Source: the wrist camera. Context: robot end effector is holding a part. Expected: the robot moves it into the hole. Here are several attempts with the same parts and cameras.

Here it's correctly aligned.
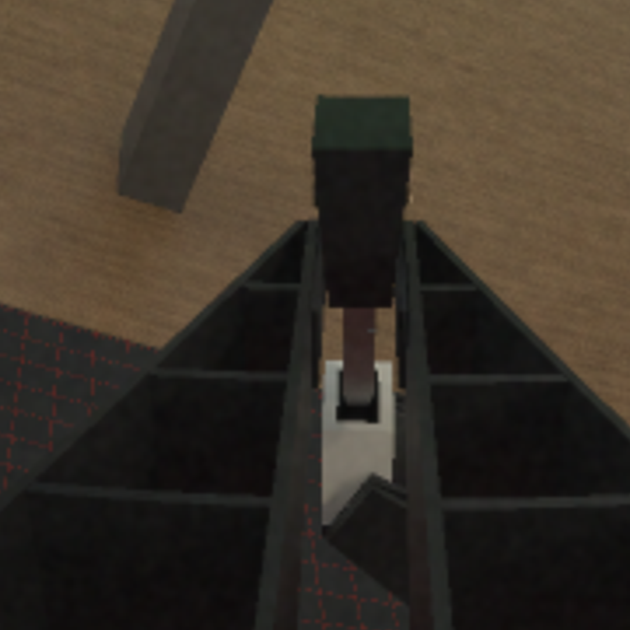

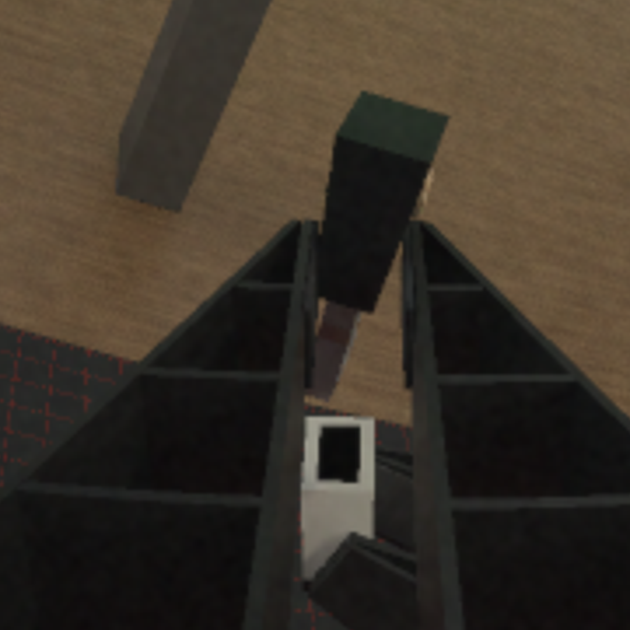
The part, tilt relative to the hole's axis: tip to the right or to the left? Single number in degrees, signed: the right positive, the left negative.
-13

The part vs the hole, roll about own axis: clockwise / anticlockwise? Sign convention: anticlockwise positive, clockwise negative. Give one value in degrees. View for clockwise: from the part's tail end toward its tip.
-11

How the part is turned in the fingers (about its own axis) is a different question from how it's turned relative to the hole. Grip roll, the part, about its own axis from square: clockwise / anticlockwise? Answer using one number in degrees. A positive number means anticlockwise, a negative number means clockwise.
-11

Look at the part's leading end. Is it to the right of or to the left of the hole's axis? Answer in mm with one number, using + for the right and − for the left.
-2.5

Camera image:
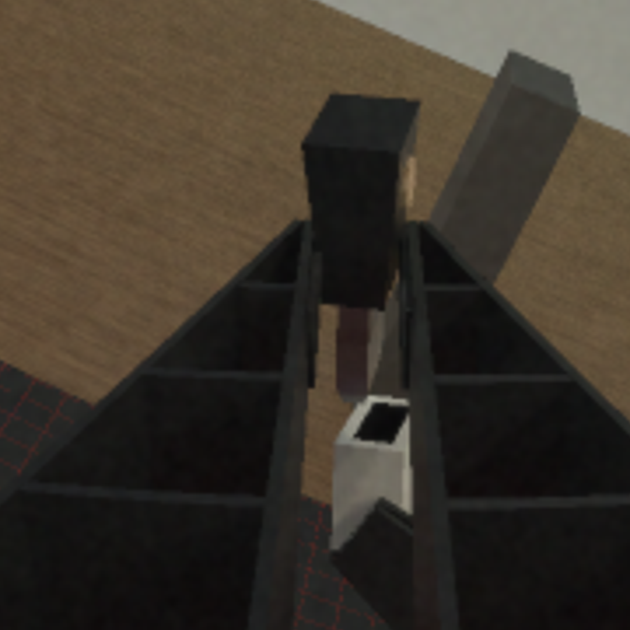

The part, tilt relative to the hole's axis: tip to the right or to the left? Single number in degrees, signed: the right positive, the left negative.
1

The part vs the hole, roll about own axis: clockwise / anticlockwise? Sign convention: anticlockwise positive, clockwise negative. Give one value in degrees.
3

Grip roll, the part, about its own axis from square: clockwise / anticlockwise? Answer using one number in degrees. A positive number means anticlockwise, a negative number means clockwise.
-10

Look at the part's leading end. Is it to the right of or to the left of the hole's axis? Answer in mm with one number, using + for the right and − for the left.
-4.0

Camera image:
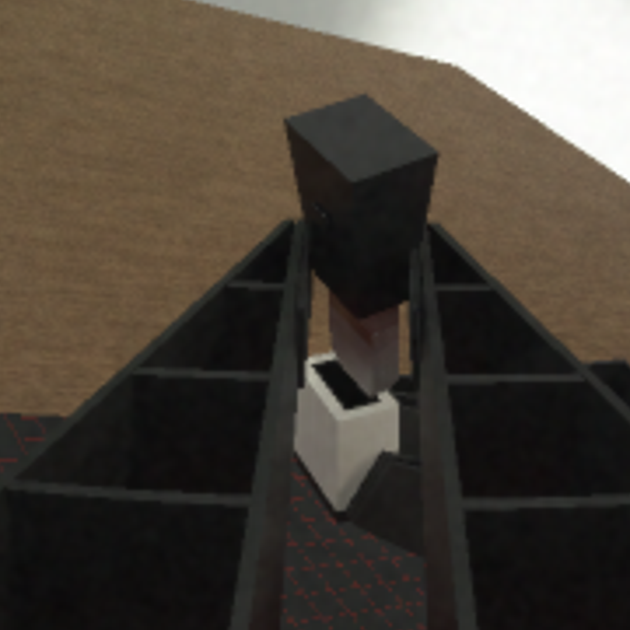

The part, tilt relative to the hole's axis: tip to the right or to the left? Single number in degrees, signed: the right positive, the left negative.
2

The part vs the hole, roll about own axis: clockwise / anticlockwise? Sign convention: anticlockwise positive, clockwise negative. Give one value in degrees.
7

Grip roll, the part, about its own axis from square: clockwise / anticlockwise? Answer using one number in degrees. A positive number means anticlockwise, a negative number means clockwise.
32

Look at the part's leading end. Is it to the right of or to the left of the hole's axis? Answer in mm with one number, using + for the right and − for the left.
3.2

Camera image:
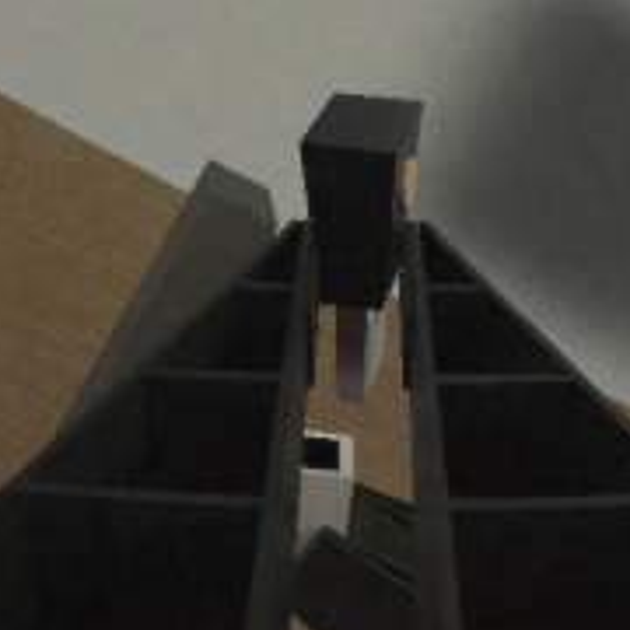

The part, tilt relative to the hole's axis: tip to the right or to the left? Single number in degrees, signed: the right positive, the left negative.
5

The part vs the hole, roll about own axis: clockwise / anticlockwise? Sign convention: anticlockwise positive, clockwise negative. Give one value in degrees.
-13

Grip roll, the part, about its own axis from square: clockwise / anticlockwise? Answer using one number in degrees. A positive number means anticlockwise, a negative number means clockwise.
-13

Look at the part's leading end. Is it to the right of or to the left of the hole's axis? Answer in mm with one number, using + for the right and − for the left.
5.3

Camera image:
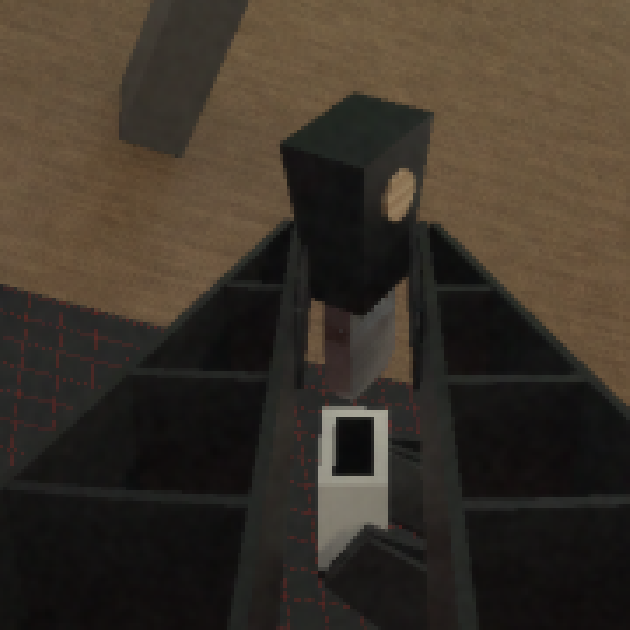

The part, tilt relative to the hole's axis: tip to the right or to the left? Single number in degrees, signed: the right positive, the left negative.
1

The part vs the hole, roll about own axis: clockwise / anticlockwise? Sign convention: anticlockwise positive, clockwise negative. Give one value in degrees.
-31

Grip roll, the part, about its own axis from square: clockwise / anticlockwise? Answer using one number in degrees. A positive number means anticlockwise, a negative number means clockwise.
-31

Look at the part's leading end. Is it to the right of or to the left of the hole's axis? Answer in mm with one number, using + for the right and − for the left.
0.8

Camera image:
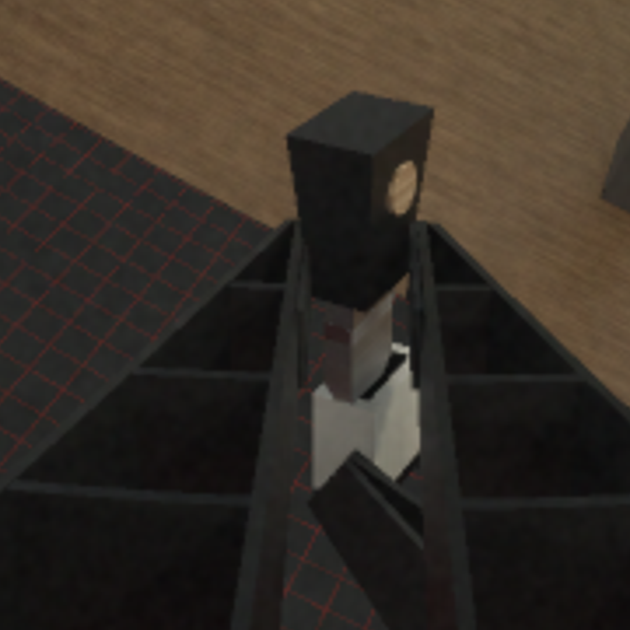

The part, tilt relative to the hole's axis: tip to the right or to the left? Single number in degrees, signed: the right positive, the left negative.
0

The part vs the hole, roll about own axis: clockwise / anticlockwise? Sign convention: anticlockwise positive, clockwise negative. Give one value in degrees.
-1

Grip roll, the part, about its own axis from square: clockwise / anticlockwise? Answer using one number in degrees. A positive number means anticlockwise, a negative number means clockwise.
-28

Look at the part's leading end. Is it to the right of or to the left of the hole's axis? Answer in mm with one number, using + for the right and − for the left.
-2.2
